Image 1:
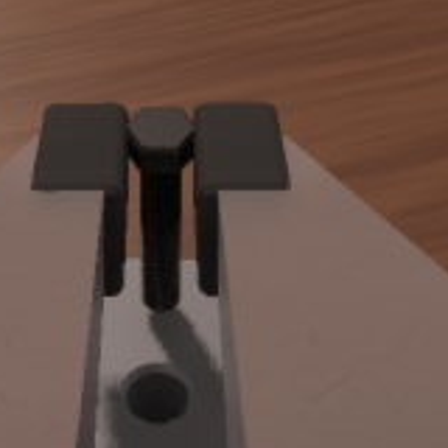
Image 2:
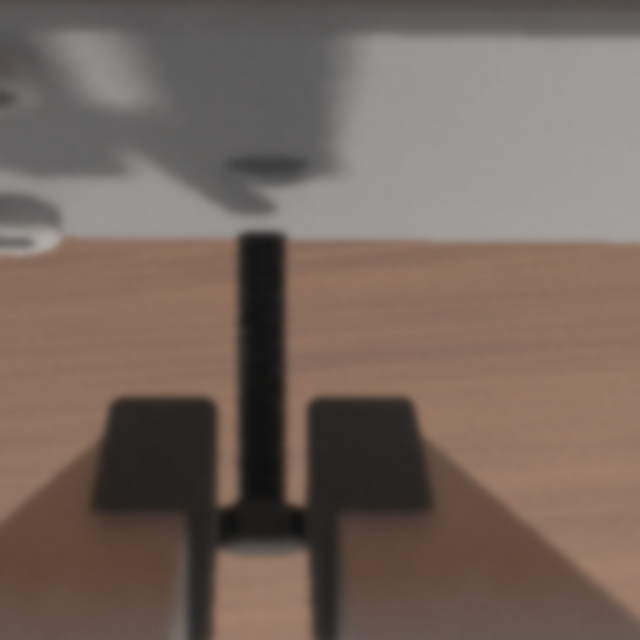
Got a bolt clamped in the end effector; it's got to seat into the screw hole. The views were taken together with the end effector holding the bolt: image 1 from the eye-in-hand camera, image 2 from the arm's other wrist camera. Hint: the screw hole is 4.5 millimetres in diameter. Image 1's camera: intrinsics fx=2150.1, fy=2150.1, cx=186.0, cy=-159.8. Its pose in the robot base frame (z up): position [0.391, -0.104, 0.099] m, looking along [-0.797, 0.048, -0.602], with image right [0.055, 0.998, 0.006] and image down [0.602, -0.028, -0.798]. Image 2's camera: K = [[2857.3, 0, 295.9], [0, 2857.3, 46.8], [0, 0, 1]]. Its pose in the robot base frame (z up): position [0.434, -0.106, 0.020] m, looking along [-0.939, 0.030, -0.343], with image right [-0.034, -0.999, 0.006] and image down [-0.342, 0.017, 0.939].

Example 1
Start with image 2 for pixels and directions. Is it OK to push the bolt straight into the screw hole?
No. Swing the bolt's back end 2.2° to the near side, pivoting on its tip. Shift the bolt 7.8 mm to the near side. Then push it straight in.
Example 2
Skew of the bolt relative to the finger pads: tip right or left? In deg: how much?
right, 0.1°
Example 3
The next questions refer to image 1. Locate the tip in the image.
[160, 298]
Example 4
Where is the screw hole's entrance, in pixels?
[157, 393]
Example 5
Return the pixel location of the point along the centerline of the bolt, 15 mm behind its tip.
[160, 148]
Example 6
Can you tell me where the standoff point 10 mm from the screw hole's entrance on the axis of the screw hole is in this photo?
[157, 299]
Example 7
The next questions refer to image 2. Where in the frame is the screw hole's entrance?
[266, 171]
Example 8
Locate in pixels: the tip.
[262, 235]
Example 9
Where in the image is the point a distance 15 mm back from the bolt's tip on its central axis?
[262, 511]
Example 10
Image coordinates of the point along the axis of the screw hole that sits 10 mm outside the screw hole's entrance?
[266, 359]
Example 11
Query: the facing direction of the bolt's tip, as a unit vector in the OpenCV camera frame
[0.00, -0.95, 0.31]
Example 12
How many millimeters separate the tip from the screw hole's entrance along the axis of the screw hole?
1.2 mm
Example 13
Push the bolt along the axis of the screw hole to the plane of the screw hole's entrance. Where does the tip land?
[261, 214]
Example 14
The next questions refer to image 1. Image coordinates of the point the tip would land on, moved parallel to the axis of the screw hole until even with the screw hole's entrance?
[160, 308]
